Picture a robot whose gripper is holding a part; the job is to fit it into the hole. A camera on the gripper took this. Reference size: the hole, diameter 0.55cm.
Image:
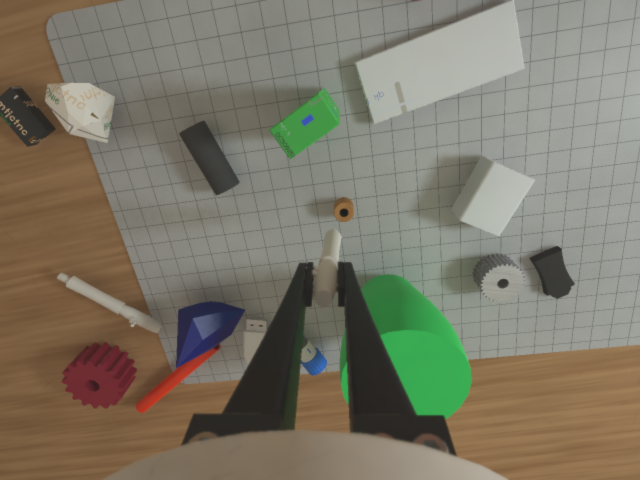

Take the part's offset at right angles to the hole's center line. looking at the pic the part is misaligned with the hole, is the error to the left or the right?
to the left
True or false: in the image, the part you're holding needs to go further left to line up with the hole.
False
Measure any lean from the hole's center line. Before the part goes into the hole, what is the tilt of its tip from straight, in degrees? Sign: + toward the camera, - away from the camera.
-4°
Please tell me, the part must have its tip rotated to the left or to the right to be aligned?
To the left.
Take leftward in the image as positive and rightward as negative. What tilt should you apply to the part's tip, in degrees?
2°
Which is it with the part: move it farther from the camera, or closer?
Move it closer to the camera, 1 mm.
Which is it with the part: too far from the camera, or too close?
Too far from the camera, 1 mm.
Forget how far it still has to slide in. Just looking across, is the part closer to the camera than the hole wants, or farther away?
farther away
